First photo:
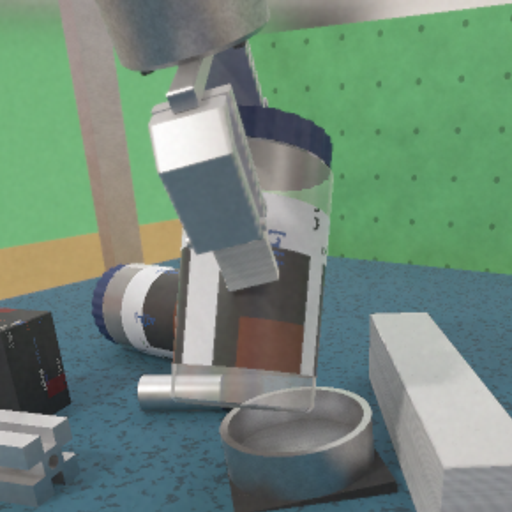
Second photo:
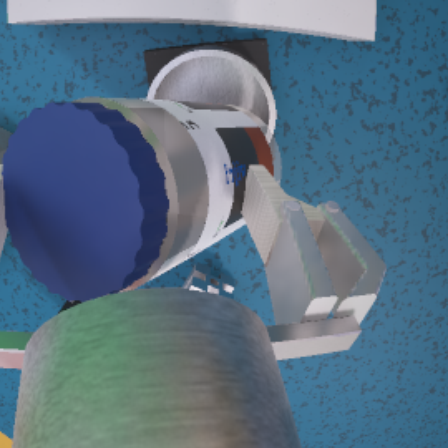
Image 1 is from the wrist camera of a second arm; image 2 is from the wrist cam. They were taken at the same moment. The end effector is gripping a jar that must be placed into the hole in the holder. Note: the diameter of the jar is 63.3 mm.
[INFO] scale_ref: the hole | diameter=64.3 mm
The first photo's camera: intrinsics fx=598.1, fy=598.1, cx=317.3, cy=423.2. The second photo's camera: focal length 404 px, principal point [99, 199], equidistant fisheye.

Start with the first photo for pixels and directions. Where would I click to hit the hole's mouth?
[295, 417]
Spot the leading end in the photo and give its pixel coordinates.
[242, 406]
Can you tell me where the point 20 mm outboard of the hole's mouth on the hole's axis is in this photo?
[290, 378]
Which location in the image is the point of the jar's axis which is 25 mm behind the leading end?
[247, 350]
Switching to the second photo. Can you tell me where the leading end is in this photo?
[225, 165]
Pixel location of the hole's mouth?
[210, 115]
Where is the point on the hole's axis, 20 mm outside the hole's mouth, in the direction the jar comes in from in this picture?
[208, 125]
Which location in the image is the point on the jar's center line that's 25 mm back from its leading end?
[204, 170]
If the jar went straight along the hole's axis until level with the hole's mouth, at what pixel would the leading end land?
[225, 156]
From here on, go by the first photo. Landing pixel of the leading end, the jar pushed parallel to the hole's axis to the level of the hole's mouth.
[247, 433]
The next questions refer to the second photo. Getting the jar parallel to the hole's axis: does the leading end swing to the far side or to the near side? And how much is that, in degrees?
near side, 12.6 degrees
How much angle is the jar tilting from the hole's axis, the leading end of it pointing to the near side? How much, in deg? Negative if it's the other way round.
-12.6
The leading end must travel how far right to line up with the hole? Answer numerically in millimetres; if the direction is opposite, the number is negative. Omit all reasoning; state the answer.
-10
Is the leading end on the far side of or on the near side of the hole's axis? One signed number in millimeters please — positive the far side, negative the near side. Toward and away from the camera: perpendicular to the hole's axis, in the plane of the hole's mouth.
+22
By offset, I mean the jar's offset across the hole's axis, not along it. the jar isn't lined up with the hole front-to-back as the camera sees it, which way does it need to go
forward, toward the camera
